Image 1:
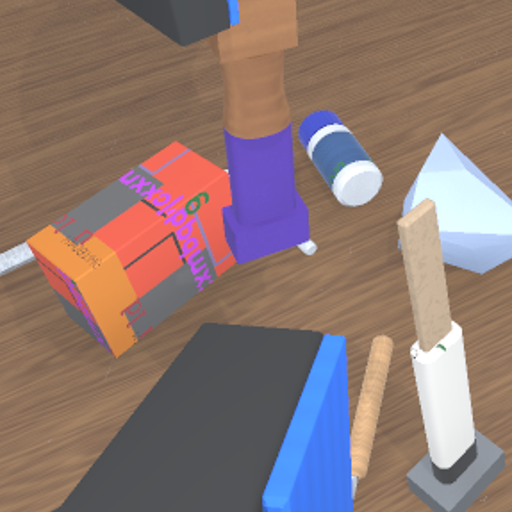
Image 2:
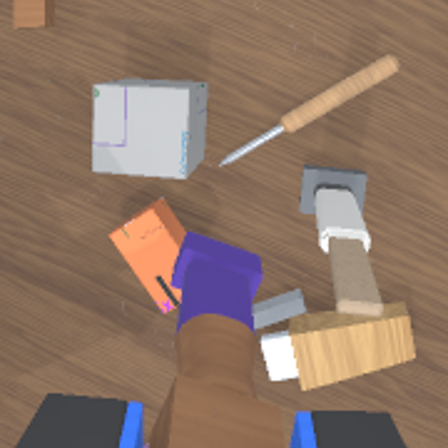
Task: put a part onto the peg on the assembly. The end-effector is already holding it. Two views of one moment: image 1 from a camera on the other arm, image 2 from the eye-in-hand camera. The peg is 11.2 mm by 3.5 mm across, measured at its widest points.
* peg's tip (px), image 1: (415,210)
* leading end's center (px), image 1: (267,240)
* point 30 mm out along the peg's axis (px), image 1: (401,117)
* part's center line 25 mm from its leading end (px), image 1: (260,155)
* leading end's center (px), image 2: (216,261)
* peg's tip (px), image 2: (360,309)
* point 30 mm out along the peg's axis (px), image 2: (373,373)
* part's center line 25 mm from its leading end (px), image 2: (216,318)
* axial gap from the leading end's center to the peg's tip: 10 mm
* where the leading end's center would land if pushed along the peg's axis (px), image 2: (222,246)
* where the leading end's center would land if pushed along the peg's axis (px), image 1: (277,269)
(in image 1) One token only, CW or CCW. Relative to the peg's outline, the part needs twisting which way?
CCW
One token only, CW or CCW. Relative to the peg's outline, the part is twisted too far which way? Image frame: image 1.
CW
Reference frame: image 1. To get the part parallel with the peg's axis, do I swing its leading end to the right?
yes
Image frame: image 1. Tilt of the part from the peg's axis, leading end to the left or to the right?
left
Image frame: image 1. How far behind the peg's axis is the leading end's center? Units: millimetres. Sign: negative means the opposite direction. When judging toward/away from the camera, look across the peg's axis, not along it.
-8
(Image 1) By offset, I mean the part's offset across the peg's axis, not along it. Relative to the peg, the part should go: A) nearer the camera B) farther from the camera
B
